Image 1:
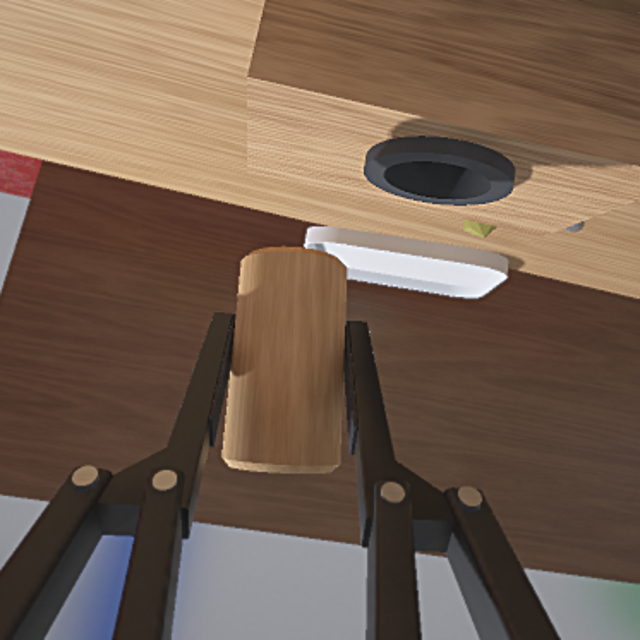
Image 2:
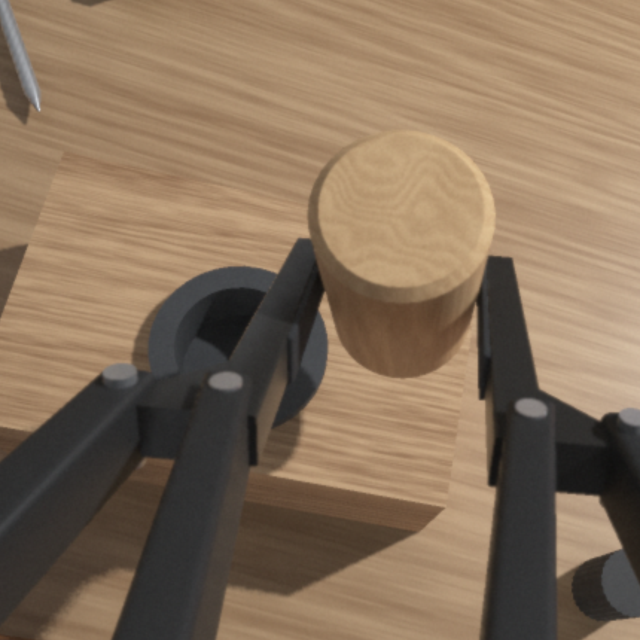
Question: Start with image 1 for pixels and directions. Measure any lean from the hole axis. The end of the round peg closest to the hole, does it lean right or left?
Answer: It leans left.
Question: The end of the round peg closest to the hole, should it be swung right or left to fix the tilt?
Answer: It should be swung right.
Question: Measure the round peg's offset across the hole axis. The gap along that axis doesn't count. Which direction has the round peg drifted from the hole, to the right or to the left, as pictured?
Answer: It has drifted to the left.
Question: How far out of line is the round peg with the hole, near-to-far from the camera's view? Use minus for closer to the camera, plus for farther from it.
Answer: -2.4 mm
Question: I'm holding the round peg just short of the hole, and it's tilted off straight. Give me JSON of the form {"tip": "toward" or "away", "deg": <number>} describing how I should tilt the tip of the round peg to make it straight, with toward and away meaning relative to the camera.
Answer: {"tip": "toward", "deg": 5}
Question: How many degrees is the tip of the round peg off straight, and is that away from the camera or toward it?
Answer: 5°, away from the camera
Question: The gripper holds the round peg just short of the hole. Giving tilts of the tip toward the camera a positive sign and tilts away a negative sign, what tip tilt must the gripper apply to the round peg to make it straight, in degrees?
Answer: +5°
